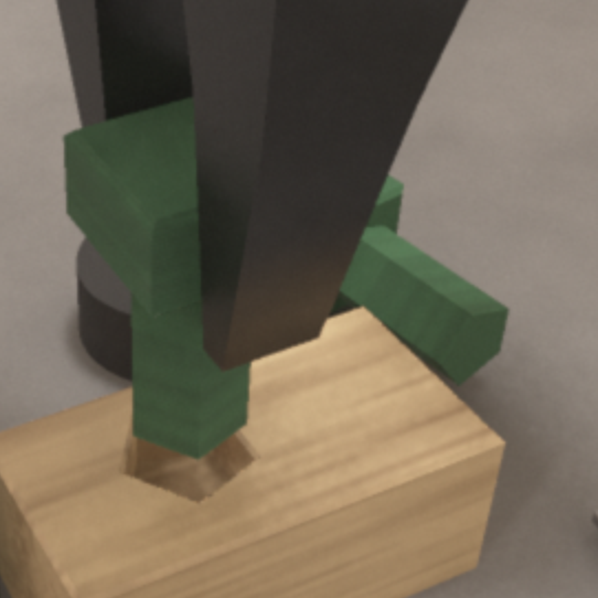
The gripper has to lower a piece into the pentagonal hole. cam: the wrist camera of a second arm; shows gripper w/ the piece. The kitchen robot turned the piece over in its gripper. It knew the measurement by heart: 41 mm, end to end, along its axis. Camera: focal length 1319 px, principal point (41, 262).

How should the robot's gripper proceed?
It's lined up and straight, so push it straight in.
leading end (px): (186, 417)
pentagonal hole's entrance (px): (185, 448)
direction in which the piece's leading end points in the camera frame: [0.05, 0.80, 0.60]
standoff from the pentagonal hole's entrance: 0.0056 m
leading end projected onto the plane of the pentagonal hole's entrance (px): (185, 448)
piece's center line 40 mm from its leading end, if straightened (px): (193, 154)
